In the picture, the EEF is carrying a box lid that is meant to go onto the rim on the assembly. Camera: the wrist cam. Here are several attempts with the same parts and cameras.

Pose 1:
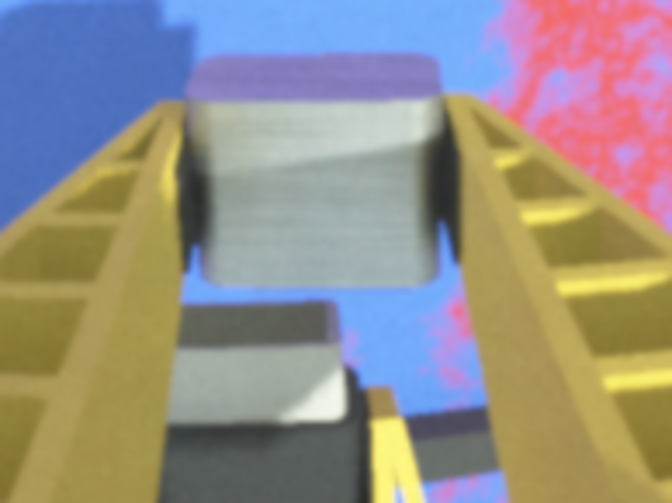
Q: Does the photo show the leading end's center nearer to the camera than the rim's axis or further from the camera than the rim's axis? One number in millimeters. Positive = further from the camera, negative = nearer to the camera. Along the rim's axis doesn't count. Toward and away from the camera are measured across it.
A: -3.5

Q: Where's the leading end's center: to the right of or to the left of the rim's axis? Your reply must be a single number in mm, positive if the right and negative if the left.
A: 11.1

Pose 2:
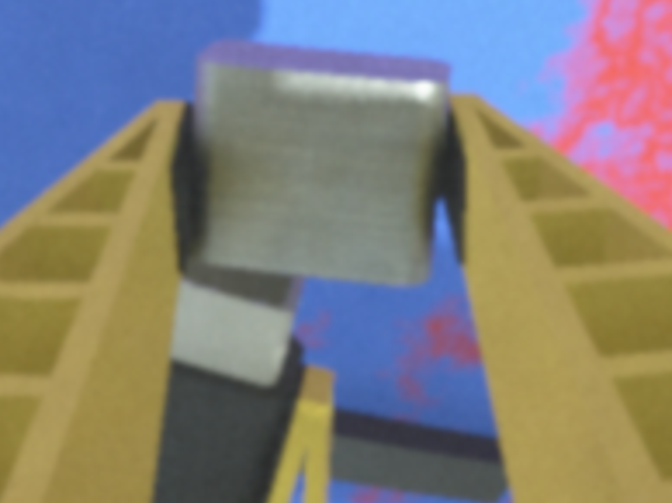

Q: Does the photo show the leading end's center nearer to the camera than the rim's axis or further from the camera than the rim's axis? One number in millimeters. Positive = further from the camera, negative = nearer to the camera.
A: -4.7

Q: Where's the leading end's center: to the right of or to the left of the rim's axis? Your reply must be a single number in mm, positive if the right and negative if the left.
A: 13.6

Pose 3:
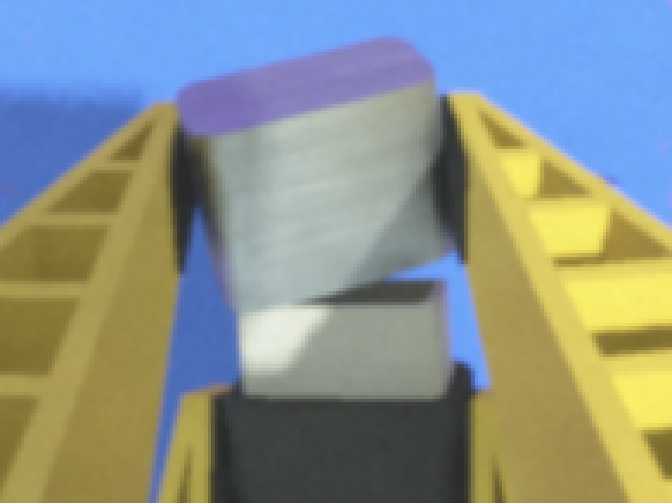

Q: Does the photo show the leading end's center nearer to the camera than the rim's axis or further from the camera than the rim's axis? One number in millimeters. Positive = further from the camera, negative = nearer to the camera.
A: 2.7

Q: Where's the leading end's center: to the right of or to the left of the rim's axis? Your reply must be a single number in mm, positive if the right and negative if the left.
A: -1.0

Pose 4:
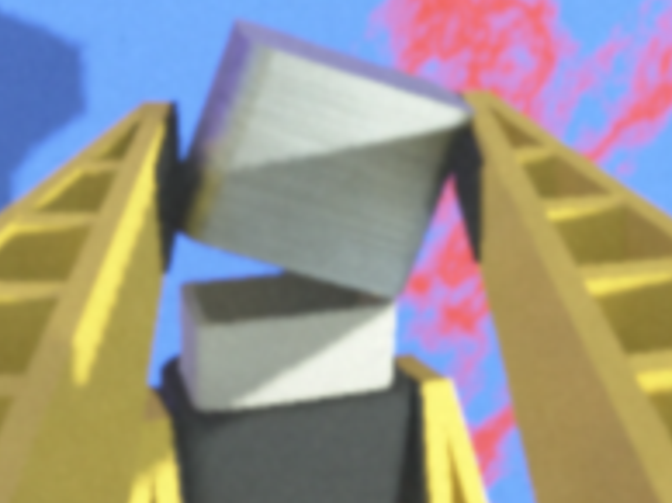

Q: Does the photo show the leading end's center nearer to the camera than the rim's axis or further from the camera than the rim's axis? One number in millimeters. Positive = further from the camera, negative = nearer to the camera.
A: 2.3

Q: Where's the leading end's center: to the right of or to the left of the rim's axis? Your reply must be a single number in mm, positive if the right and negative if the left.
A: -0.5

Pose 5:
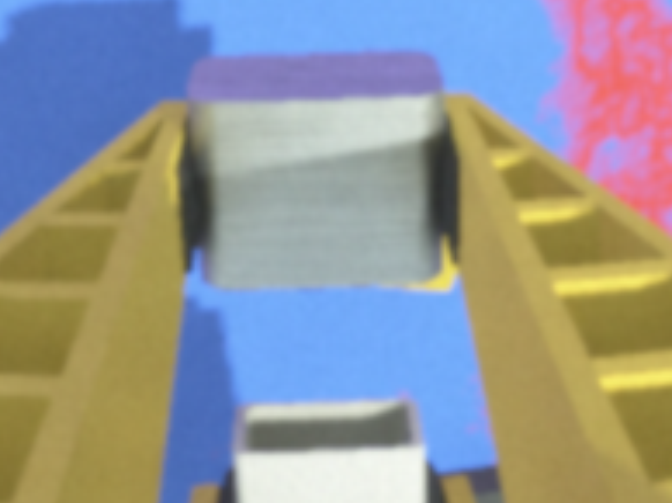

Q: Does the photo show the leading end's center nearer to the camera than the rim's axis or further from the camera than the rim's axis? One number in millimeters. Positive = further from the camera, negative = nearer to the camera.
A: 0.0

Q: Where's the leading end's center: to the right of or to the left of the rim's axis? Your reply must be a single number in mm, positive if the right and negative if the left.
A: 0.0

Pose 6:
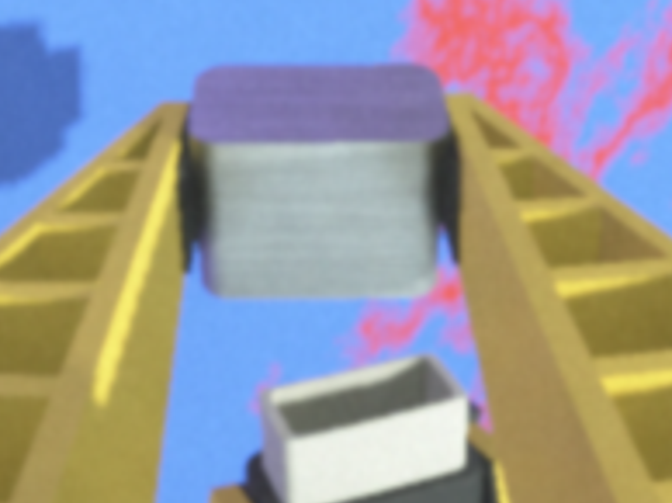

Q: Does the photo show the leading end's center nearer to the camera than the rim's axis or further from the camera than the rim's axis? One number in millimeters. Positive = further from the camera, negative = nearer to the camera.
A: 8.0

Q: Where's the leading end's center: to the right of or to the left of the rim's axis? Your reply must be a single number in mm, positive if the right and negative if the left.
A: -5.7

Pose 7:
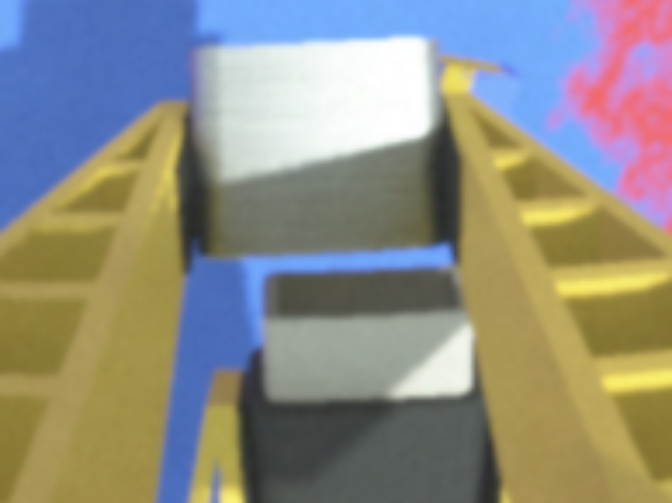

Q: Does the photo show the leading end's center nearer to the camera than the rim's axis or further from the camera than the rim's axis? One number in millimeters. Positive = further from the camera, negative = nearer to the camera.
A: 1.5

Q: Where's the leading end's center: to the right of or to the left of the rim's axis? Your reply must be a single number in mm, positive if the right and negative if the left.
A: -5.6
